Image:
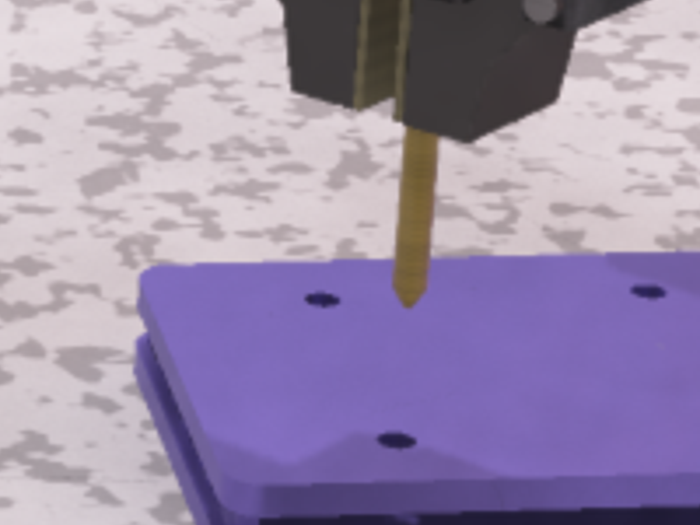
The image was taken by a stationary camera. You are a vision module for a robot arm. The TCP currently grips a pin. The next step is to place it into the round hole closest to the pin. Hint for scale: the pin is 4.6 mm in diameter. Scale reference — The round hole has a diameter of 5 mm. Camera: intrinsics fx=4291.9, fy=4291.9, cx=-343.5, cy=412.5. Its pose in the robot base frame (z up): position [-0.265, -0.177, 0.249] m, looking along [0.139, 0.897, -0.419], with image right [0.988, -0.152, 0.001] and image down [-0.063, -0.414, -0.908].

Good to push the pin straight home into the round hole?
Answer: Yes. It's lined up and straight, so slide it straight in.

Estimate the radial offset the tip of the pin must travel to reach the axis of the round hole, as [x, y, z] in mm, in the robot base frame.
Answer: [-0.2, -0.1, 0.0]

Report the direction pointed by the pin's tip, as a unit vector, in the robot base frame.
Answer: [0.00, 0.00, -1.00]

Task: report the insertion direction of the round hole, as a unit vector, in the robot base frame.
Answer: [0.00, 0.00, -1.00]

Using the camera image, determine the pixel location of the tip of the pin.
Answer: [408, 306]

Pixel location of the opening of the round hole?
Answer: [396, 440]

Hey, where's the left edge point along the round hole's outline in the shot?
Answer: [376, 439]

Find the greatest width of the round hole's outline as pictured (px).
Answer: 39

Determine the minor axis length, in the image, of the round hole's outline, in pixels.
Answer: 16

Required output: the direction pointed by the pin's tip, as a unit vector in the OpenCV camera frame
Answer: [0.00, 0.91, 0.42]

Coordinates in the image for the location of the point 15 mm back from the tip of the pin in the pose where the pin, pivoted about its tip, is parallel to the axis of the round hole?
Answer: [416, 196]

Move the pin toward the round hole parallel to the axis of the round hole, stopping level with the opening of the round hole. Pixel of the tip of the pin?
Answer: [397, 440]

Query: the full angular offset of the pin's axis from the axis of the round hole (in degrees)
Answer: 0
